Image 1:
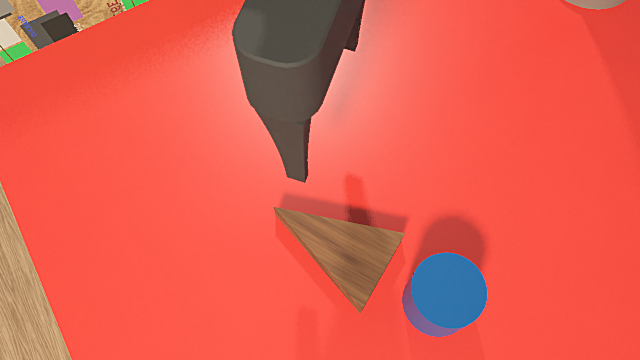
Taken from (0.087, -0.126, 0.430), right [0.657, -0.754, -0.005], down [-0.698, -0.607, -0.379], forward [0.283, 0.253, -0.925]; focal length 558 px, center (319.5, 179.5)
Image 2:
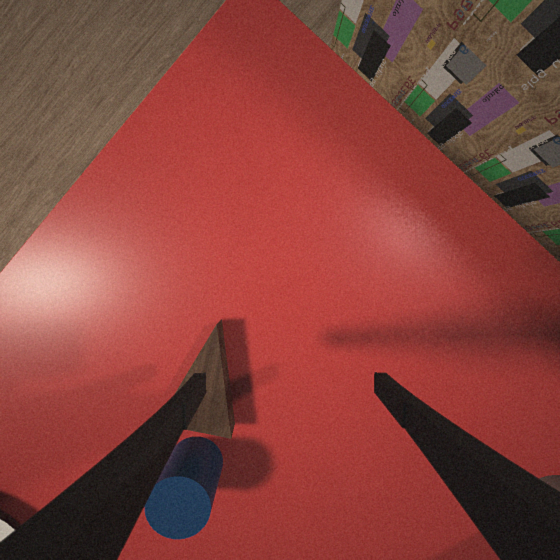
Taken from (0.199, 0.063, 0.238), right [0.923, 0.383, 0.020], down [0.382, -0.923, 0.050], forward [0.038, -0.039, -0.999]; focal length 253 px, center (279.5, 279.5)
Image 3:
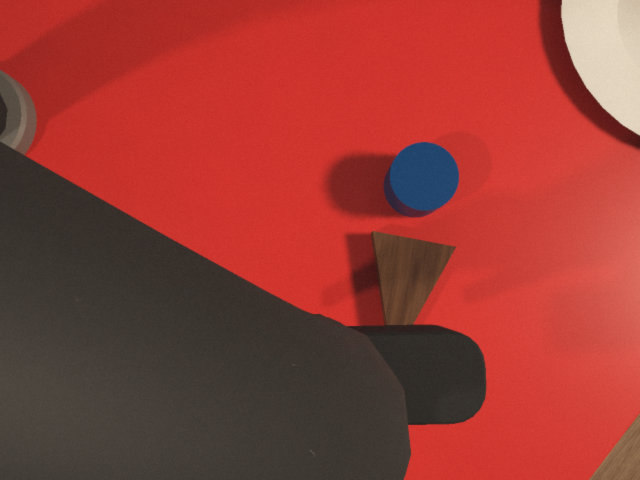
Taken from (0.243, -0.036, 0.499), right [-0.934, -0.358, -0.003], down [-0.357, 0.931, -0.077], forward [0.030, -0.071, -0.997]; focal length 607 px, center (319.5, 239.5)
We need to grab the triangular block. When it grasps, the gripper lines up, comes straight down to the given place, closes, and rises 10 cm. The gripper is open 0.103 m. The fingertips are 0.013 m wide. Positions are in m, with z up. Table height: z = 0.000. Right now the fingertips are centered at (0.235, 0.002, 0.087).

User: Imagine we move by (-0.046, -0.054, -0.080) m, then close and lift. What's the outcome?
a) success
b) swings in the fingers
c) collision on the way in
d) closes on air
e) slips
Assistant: a

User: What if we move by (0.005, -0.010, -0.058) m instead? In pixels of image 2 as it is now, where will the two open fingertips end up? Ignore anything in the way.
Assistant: (226, 363) and (348, 363)

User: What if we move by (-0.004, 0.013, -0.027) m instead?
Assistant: (218, 347) and (361, 346)
